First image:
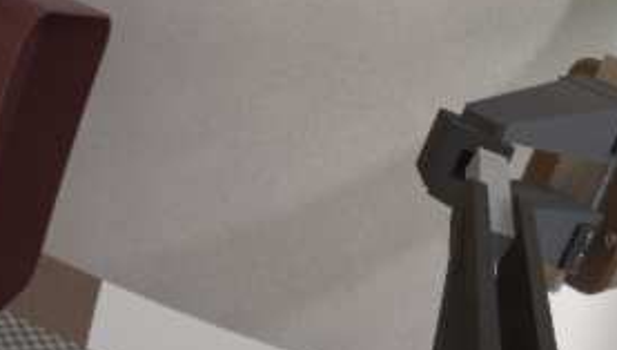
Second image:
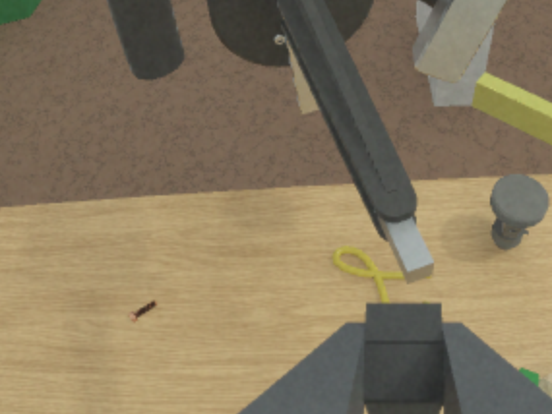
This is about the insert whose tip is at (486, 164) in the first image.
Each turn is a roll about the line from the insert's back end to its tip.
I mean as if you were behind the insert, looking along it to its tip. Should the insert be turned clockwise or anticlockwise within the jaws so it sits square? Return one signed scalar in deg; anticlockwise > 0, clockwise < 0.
0
